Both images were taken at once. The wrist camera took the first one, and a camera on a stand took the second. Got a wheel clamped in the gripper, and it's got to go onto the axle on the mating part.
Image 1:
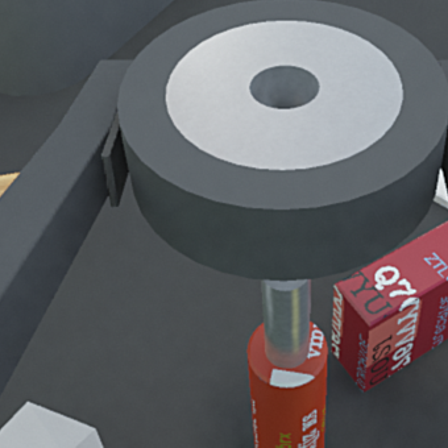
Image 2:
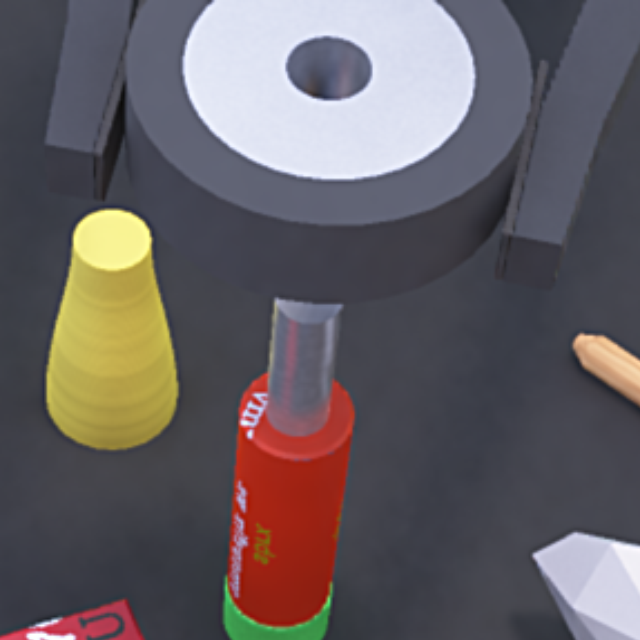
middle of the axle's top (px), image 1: [285, 270]
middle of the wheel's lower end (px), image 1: [285, 159]
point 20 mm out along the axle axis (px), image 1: [283, 195]
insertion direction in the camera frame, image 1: [0.00, 0.78, 0.63]
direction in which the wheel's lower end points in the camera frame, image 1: [0.00, 0.78, 0.63]
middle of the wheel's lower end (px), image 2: [320, 154]
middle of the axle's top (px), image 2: [309, 297]
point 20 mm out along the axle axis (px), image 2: [319, 197]
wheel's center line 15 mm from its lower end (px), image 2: [329, 69]
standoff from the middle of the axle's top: 28.3 mm
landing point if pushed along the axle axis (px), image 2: [305, 297]
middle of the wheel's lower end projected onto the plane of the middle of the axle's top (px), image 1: [288, 269]
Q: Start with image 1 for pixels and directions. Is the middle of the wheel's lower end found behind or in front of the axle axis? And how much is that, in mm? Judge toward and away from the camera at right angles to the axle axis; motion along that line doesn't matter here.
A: behind, 0.2 mm
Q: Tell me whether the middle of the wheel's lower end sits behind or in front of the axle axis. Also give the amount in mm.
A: behind, 0.2 mm
